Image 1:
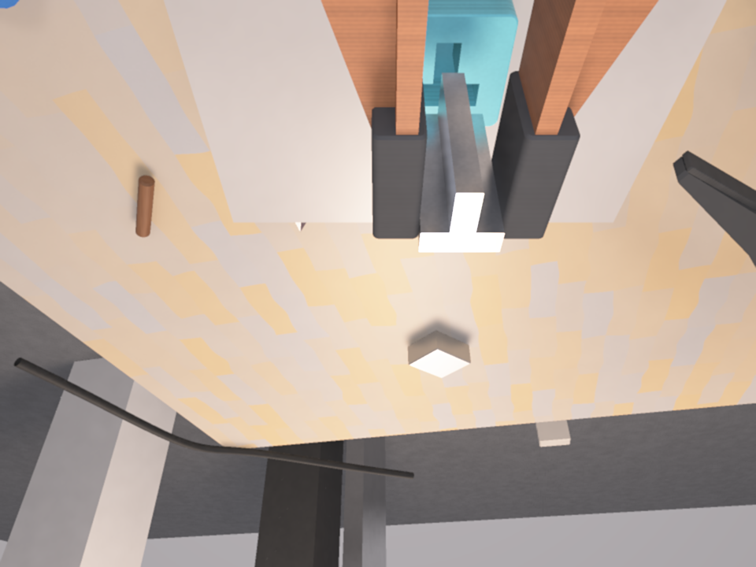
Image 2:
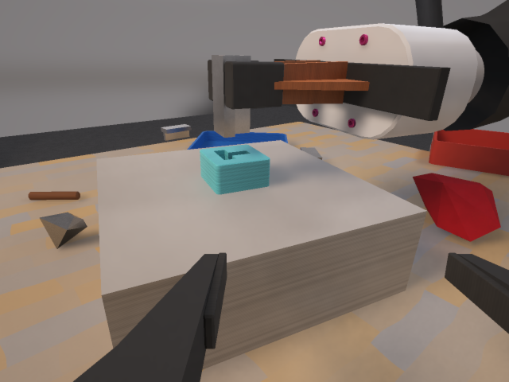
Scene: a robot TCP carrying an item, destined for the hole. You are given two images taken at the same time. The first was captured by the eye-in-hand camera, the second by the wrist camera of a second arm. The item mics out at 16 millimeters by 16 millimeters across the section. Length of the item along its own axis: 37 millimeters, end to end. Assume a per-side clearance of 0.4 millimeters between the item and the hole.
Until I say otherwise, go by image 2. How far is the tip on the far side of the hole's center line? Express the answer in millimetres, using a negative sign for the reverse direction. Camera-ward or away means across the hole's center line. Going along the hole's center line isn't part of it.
0

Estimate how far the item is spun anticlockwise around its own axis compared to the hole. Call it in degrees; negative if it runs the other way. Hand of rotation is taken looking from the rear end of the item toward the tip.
0
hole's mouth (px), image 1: (445, 76)
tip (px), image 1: (449, 104)
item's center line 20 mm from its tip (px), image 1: (456, 164)
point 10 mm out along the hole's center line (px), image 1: (448, 101)
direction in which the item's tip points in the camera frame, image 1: [0.00, -0.81, 0.59]
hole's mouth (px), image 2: (233, 153)
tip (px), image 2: (233, 132)
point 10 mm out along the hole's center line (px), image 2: (233, 135)
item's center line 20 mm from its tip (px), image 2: (233, 92)
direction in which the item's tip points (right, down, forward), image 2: [-0.02, 0.92, 0.40]
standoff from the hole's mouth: 11 mm
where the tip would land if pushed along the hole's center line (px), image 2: (233, 153)
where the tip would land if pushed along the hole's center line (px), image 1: (445, 76)
